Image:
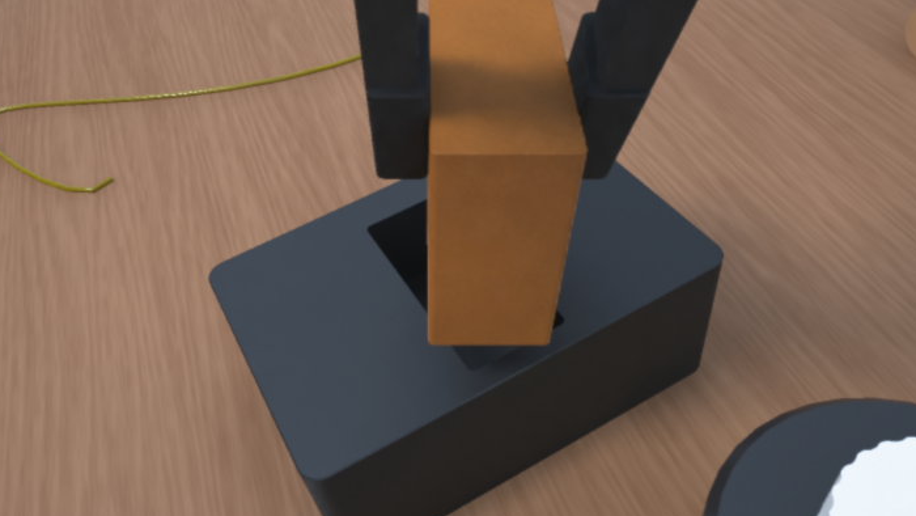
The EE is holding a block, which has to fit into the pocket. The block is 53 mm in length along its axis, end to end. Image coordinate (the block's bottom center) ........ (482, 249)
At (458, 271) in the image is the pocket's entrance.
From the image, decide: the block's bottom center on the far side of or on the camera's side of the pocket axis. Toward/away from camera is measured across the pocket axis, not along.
camera's side
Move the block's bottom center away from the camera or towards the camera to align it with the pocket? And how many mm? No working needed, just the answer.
away, 8 mm
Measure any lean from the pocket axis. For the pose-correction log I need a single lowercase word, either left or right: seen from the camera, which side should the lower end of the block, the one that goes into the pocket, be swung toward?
right
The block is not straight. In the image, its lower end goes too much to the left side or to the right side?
left
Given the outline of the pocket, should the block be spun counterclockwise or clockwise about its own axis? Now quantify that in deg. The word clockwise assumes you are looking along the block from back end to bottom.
counterclockwise, 28 degrees
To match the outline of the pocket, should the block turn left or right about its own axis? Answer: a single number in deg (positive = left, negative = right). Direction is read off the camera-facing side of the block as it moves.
-28
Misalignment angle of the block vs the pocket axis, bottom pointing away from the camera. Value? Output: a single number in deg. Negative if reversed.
0
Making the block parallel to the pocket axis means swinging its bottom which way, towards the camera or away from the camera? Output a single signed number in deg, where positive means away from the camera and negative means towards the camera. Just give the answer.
0
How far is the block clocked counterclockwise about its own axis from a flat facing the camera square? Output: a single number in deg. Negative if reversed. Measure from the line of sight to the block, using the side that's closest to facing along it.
6
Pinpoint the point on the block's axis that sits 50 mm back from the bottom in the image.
(496, 68)
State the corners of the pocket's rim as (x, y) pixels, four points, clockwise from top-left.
(364, 228), (447, 189), (567, 321), (470, 373)
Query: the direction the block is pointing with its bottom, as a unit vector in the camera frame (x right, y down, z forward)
[0.00, 0.68, 0.74]
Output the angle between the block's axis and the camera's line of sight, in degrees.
45 degrees
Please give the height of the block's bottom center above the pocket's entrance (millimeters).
15 mm
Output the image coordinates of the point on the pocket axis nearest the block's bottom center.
(451, 230)
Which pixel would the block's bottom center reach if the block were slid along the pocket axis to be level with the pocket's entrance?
(486, 290)
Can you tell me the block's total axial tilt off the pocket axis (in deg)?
8 degrees
